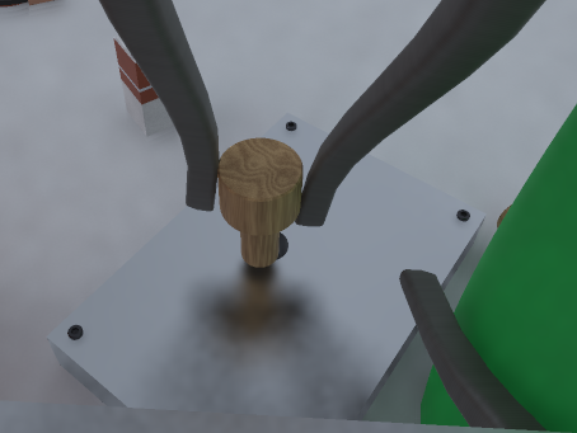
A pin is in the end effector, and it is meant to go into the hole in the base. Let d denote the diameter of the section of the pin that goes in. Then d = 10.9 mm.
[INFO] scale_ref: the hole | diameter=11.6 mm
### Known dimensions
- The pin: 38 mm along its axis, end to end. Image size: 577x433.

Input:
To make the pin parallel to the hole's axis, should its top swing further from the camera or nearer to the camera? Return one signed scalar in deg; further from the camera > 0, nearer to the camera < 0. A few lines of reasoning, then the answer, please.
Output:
If it were straight, the pin would be seen about 34° from end-on
It's seen about 34° from end-on
Its top leans 34 - 34 = 0°
Answer: 0
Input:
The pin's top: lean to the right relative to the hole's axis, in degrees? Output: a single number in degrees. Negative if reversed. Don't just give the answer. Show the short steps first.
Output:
Tip at (259,254)
30 mm back along its center line: (260,187)
If it were straight, that would be at (261,187)
The difference has a component of 1.6 px to the left
At about 3.91 px/mm, that's 1.6 / 3.91 = 0.4 mm
Its top leans asin(0.4 / 30) = 1° that way, so its tip points to the right
Answer: -1
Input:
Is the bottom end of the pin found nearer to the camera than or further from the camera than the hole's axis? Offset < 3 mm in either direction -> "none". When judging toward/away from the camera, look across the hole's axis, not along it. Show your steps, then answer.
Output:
Tip at (259,254), hole at (269,244)
Gap along the axis ≈ 2.9 mm
Pushed straight in, it lands at (259,260)
Its miss has a component of 15.7 px nearer to the camera
Scale that way ≈ 2.8 px/mm
Offset = 15.7 / 2.8 = 5.6 mm
Answer: nearer
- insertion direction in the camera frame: [-0.01, 0.69, 0.72]
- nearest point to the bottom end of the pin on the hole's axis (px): (269,239)
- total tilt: 1°
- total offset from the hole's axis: 6.2 mm
